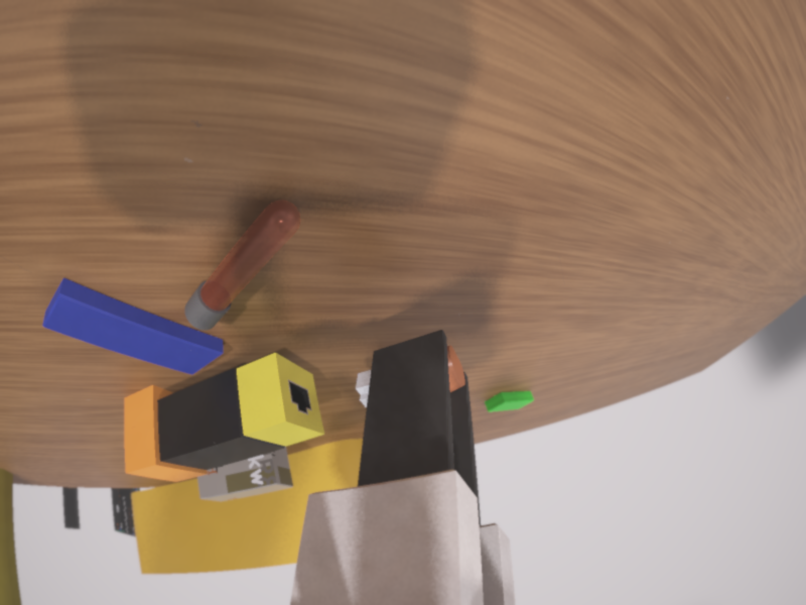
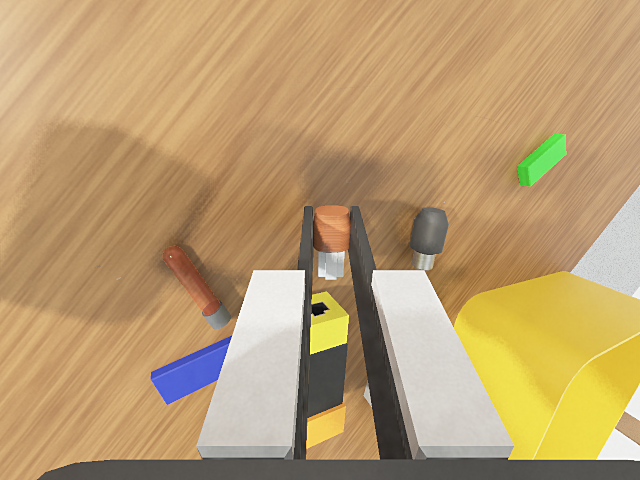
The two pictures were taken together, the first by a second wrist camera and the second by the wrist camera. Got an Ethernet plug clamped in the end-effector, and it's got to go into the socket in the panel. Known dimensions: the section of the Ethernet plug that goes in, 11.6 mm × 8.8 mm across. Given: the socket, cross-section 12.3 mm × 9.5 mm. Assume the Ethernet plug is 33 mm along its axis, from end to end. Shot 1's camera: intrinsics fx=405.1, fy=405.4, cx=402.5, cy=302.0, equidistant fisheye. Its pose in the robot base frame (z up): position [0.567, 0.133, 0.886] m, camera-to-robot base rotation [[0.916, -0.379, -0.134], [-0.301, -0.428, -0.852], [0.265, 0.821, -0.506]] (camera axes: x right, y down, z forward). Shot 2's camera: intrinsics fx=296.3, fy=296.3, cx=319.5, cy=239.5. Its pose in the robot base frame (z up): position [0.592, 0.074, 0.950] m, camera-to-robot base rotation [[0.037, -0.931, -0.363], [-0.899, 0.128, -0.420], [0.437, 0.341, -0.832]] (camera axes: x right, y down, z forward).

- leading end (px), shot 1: (364, 391)
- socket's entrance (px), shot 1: (300, 395)
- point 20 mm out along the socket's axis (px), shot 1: (351, 376)
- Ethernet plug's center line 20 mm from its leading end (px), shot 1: (420, 376)
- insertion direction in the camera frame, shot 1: [-0.92, 0.38, 0.13]
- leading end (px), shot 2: (330, 272)
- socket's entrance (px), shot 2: (314, 308)
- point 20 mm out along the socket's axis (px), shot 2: (316, 273)
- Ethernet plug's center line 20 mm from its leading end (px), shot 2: (331, 236)
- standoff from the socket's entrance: 0.021 m
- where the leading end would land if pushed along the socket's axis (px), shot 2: (328, 310)
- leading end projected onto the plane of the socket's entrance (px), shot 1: (310, 411)

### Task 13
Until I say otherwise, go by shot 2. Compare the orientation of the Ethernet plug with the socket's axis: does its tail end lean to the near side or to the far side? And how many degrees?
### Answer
9° to the near side

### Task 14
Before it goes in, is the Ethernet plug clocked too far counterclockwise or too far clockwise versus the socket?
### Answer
clockwise

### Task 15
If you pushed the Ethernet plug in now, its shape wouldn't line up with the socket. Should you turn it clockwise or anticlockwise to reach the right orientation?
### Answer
Turn it anticlockwise.

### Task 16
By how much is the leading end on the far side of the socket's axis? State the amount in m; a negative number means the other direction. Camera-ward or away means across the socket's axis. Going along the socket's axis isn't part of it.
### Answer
-0.001

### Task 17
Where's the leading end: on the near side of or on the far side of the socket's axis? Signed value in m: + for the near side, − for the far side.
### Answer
0.001

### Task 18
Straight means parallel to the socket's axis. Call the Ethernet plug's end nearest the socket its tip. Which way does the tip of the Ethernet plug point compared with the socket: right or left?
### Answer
Right

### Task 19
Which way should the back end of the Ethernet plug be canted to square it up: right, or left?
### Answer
It should be canted right.

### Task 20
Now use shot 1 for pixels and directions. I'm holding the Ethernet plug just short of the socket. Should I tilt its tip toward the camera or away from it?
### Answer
Toward the camera.
